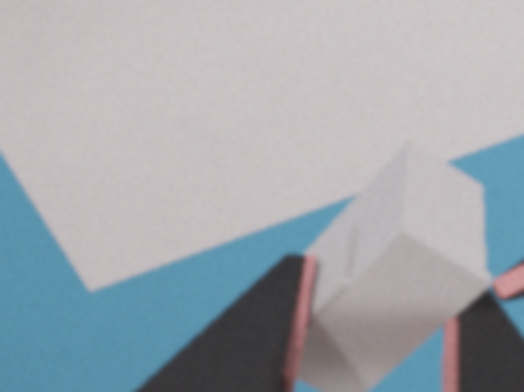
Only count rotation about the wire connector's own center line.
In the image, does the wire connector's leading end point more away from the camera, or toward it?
away
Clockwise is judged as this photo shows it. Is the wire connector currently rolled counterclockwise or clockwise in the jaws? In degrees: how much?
31° clockwise
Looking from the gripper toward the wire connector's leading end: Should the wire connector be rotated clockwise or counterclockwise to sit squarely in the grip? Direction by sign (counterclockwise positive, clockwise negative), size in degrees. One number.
+31
